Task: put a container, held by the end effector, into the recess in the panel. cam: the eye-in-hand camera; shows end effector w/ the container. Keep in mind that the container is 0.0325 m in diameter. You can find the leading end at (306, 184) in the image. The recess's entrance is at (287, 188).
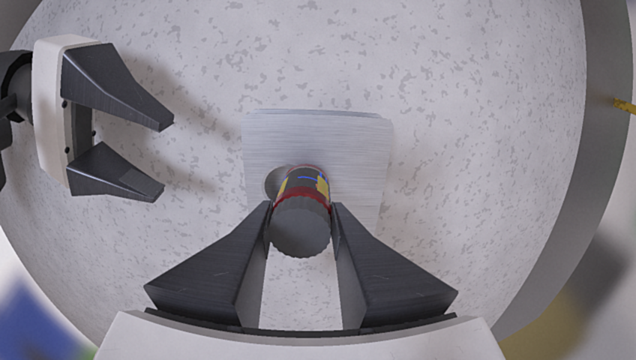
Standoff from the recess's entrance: 2.4 mm
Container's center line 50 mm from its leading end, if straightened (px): (306, 227)
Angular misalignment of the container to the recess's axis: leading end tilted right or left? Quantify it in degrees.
Right, 4°
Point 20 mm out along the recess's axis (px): (284, 202)
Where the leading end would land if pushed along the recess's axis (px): (306, 182)
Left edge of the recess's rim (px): (264, 186)
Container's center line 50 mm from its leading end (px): (300, 225)
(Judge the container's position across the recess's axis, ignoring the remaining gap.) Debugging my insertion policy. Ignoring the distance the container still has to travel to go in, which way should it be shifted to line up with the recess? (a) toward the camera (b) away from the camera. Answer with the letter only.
b
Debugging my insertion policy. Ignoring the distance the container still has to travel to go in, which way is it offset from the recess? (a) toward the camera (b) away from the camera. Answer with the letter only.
a
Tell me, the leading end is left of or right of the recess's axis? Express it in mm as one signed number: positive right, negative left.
+13.5
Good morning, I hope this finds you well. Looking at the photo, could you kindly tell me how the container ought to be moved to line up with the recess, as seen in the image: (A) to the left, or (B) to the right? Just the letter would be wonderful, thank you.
A
